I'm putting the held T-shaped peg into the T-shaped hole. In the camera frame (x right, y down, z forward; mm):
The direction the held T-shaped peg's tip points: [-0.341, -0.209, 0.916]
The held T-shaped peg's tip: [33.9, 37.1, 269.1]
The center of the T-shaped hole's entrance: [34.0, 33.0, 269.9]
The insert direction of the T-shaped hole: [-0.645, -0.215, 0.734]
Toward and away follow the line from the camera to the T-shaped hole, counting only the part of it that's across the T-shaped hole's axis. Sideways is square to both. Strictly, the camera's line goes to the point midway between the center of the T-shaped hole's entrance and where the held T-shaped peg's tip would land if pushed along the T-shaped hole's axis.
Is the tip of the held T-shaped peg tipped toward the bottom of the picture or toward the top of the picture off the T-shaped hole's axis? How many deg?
7° up
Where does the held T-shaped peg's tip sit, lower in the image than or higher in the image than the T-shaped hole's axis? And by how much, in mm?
3.8 mm lower
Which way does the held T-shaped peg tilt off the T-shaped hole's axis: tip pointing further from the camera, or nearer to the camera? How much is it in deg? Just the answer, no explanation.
19° further
